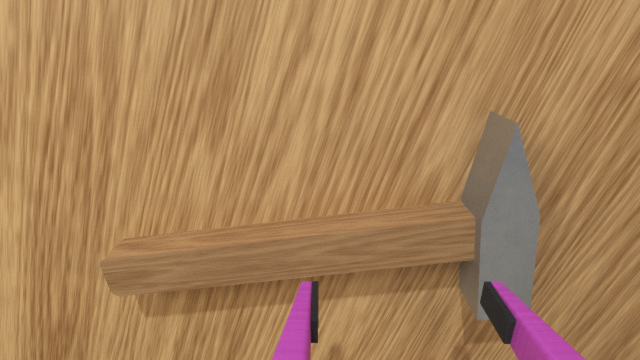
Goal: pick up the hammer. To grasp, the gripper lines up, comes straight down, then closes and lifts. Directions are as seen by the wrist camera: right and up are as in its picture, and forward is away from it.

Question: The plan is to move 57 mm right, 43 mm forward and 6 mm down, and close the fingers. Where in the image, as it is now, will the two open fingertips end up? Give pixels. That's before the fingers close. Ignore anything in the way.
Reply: (430, 275) and (555, 276)

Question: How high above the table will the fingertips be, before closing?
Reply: 12 mm

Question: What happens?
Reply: It's held firmly, and lifts cleanly.

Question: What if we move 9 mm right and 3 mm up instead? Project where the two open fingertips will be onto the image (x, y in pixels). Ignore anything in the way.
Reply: (341, 283) and (504, 283)

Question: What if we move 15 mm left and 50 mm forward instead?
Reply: (290, 261) and (410, 262)

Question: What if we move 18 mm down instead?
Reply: (318, 337) and (481, 338)

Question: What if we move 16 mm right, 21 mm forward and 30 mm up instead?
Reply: (354, 209) and (495, 209)

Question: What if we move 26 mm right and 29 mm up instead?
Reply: (385, 217) and (548, 217)

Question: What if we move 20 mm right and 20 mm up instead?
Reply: (370, 240) and (534, 240)
